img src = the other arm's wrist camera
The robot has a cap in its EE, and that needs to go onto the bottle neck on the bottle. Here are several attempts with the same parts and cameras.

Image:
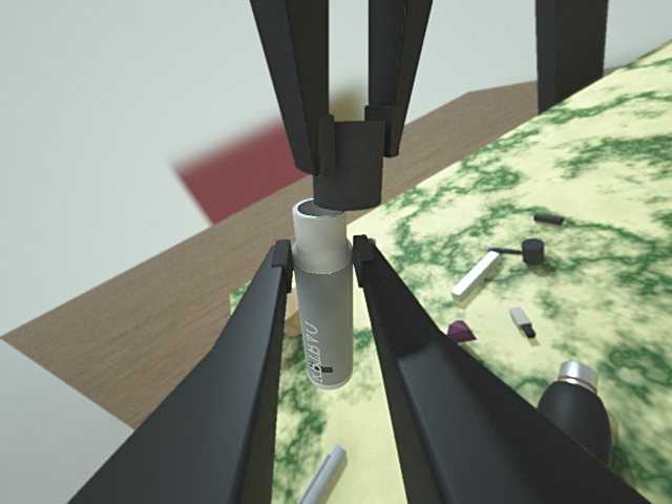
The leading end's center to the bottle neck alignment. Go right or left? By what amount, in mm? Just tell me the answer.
left, 9.8 mm
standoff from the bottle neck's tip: 1.7 mm

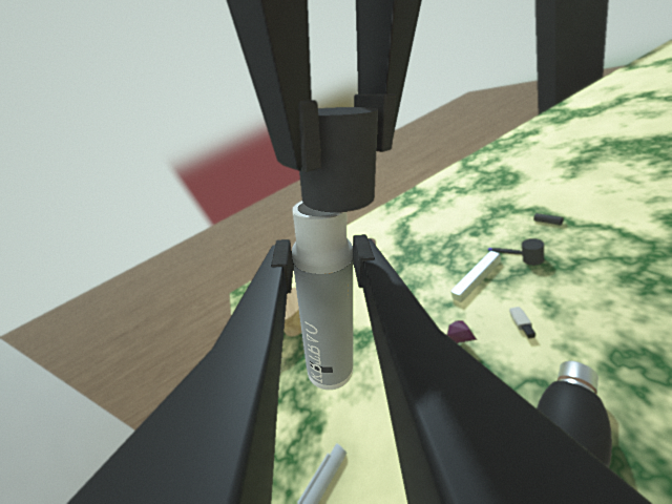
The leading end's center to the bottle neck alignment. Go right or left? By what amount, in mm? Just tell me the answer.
left, 6.4 mm
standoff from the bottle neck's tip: 5.5 mm

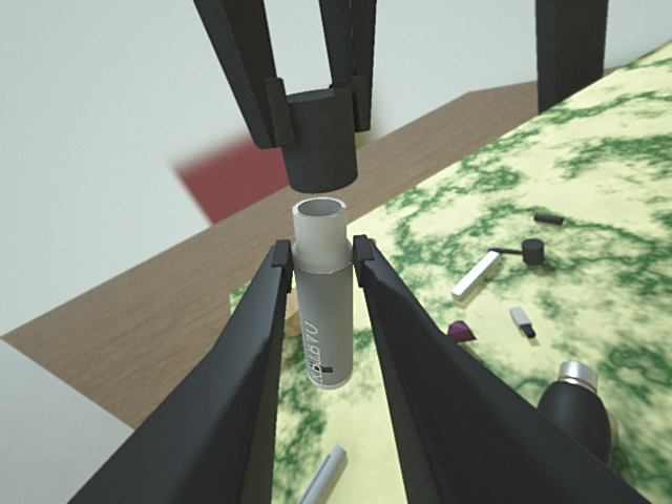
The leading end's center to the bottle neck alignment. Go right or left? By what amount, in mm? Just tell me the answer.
left, 2.0 mm
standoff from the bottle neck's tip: 9.6 mm

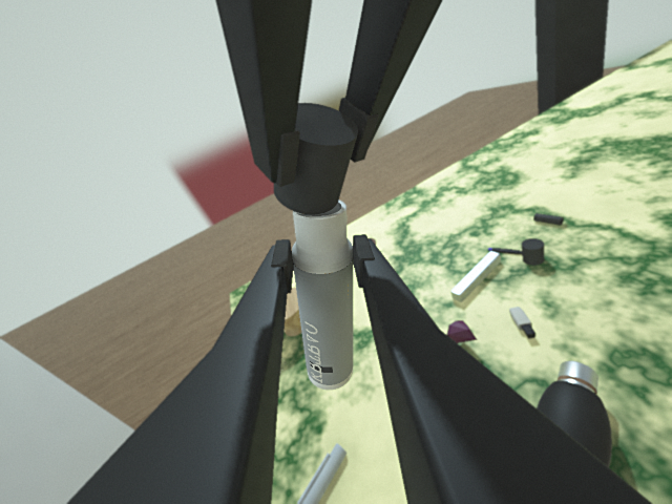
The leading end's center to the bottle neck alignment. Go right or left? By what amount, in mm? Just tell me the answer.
right, 4.1 mm
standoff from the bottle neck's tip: 4.7 mm

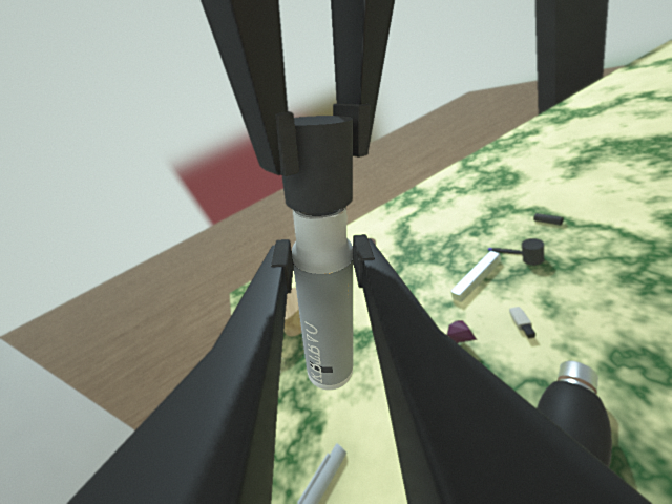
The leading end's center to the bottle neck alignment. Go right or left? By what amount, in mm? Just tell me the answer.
0.0 mm
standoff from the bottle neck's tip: 2.7 mm

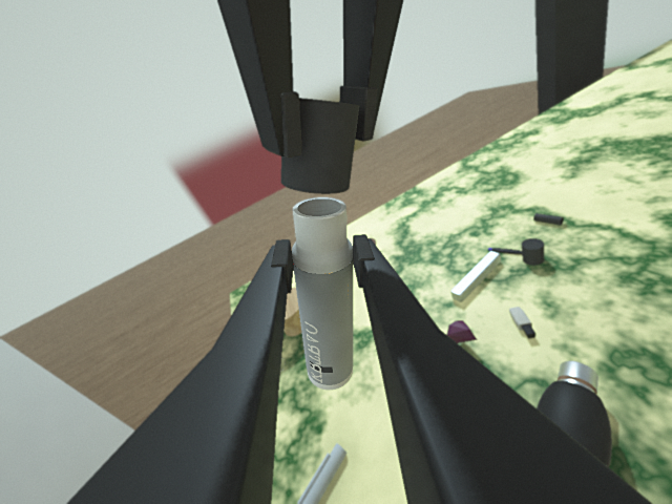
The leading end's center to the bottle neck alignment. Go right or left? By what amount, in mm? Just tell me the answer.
right, 1.0 mm
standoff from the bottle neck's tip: 7.7 mm

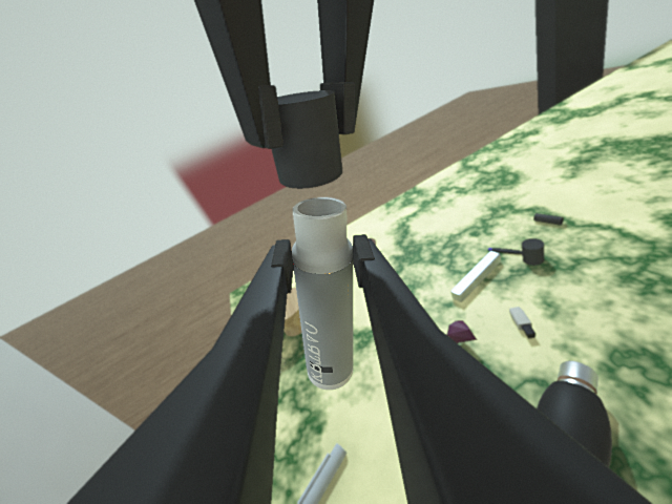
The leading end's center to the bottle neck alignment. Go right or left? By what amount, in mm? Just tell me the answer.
right, 2.2 mm
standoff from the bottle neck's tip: 8.9 mm
